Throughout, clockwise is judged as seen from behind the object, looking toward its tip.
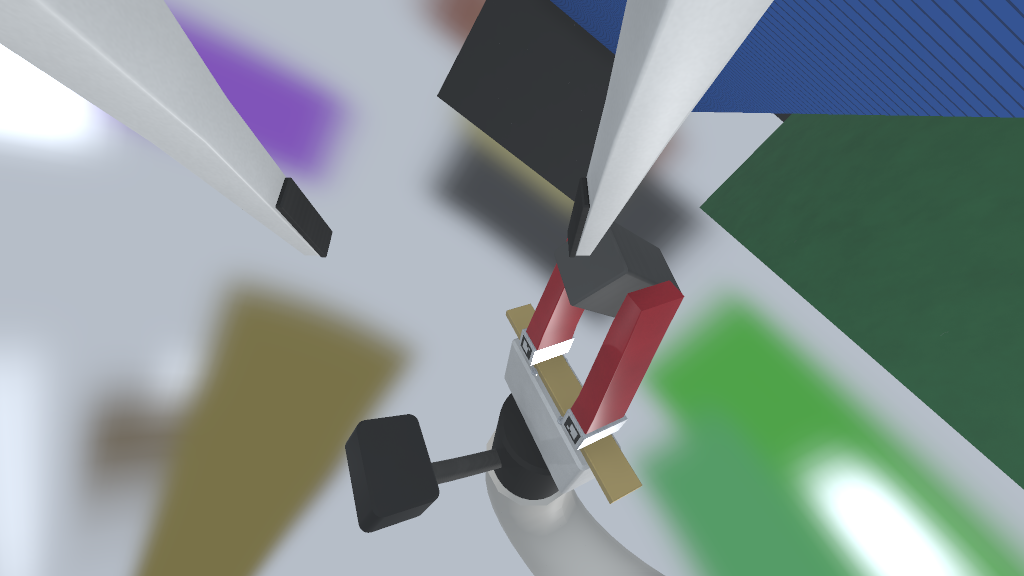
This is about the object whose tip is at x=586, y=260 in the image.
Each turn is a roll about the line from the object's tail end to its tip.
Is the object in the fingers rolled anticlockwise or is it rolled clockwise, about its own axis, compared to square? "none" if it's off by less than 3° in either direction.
anticlockwise
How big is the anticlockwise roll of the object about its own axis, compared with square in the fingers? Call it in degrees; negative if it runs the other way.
+15
